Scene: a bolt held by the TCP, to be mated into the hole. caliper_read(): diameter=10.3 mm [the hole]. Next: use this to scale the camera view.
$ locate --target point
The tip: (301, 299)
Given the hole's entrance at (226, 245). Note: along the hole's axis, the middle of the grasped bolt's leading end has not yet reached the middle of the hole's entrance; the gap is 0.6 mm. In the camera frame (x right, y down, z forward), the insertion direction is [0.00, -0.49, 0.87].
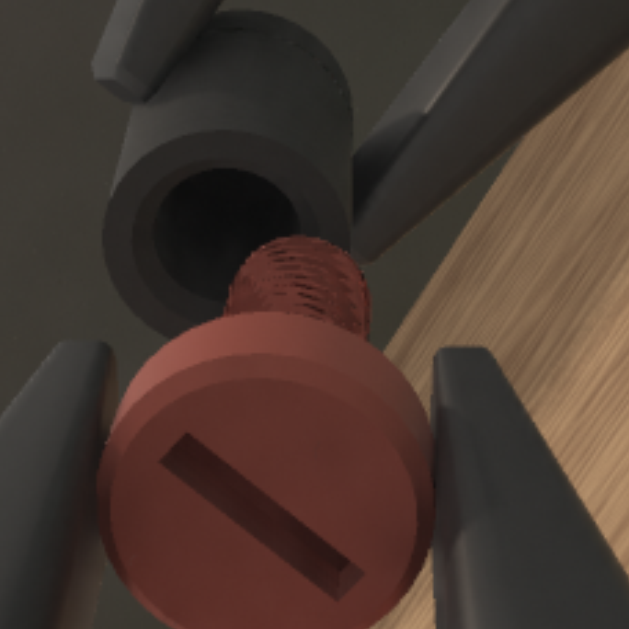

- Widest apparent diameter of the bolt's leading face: 138 px
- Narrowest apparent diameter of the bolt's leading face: 127 px
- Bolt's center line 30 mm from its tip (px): (266, 499)
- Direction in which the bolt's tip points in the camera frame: [0.04, -0.41, 0.91]
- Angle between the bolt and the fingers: 6°
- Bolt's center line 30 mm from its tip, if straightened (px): (286, 544)
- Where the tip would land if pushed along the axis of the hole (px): (301, 295)

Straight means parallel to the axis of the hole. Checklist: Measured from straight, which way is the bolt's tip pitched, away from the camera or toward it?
The tip is pitched 5° away from the camera.

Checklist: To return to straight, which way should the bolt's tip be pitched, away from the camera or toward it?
The tip should be pitched 5° toward the camera.

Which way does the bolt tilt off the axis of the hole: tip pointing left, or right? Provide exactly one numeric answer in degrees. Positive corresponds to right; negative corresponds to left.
3

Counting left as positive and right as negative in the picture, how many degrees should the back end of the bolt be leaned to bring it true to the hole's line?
-3°

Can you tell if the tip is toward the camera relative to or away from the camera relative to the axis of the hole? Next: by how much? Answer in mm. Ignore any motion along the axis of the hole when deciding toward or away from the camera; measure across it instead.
Away, 3.3 mm
